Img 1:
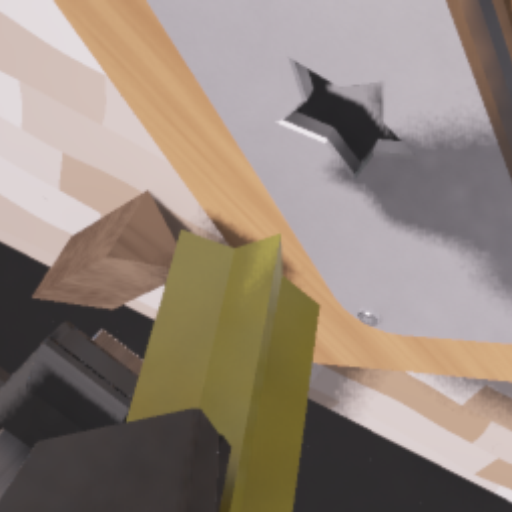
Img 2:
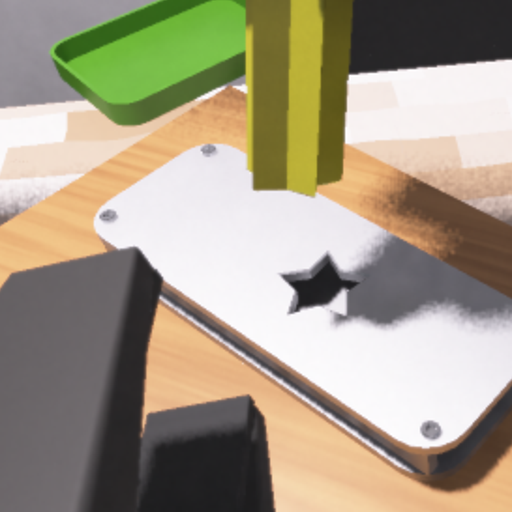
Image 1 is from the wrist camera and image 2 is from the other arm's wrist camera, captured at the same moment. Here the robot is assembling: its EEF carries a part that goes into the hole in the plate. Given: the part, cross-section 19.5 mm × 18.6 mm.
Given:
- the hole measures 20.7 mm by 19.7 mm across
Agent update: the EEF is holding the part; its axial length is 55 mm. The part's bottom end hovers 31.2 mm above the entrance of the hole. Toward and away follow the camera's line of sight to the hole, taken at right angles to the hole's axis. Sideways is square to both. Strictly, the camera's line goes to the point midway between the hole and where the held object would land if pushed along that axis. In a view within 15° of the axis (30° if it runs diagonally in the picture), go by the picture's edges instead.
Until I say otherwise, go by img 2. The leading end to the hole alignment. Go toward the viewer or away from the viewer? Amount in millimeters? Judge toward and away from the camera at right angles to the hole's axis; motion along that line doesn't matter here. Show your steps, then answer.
Img 2: leading end at (291, 181), hole at (322, 285)
Img 1: leading end at (242, 281), hole at (344, 122)
Let g be the gap along the axis, d the offset away from img 2's camera, and s the offset to the right in img 2
s ≈ -2.1 mm
In img 2 it looks 21.4 mm out along the axis: 0.69 g + 0.73 d + 0.01 s = 21.4
In img 1 it looks 24.2 mm out along the axis: 0.77 g - 0.63 d - 0.06 s = 24.2
Solving: g = 31.2 mm, d = -0.1 mm
Answer: Away, 0.1 mm

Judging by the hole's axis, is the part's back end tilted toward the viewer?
No

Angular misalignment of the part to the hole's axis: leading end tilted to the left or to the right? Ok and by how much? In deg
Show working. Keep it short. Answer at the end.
Leading end at (291, 181)
30 mm back along its center line: (295, 23)
If it were straight, that would be at (263, 43)
The difference has a component of 36.3 px to the right
At about 5.75 px/mm, that's 36.3 / 5.75 = 6.3 mm
Its back end leans asin(6.3 / 30) = 12° that way, so its leading end points to the left
Answer: Left, 12°

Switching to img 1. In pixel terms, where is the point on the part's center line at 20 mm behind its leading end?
(218, 391)

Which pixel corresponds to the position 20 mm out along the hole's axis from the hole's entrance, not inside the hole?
(290, 225)

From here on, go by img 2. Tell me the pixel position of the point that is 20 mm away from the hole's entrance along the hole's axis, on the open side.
(309, 221)

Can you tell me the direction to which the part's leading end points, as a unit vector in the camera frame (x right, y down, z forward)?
[-0.11, 0.86, 0.49]

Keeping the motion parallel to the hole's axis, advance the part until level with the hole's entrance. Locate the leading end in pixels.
(313, 286)

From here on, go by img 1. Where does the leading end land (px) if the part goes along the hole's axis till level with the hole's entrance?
(331, 115)
